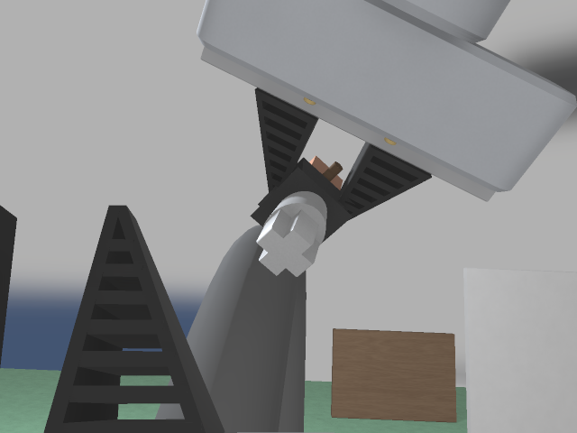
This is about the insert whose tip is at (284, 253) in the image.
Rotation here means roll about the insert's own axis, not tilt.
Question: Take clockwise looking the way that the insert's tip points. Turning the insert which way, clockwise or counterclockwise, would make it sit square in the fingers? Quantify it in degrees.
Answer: clockwise, 17°

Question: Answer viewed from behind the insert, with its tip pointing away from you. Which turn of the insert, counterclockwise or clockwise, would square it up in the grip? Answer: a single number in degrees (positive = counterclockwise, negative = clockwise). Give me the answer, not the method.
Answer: -17

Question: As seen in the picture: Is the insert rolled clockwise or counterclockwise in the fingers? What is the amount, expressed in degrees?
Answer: clockwise, 17°

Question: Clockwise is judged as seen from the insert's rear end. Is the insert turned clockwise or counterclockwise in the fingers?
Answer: counterclockwise
